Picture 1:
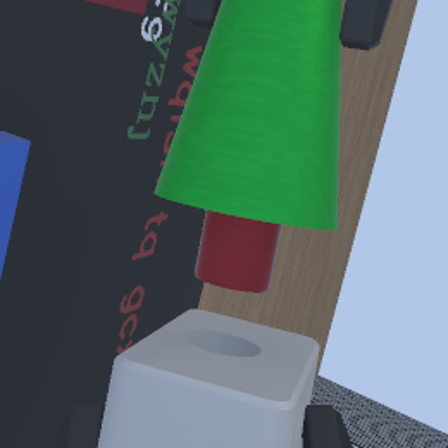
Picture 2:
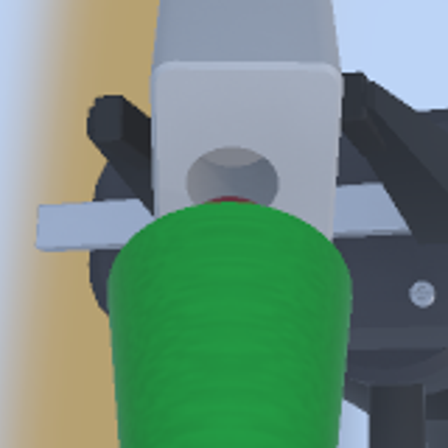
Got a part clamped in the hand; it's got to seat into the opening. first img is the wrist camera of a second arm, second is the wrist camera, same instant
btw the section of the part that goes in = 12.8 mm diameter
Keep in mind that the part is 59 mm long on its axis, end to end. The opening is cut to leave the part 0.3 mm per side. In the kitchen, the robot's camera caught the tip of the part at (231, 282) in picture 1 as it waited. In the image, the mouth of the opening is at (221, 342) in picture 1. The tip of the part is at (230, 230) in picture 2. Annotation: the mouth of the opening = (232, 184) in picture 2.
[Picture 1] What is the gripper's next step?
It's lined up and straight, so push it straight in.
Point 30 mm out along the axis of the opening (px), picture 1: (254, 164)
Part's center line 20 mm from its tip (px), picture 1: (253, 164)
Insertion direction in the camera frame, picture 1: [-0.18, 0.98, -0.05]
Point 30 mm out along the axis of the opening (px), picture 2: (230, 343)
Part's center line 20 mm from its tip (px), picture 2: (229, 342)
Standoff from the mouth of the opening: 10.0 mm
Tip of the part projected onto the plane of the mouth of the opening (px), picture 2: (230, 183)
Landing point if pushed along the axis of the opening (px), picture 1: (220, 342)
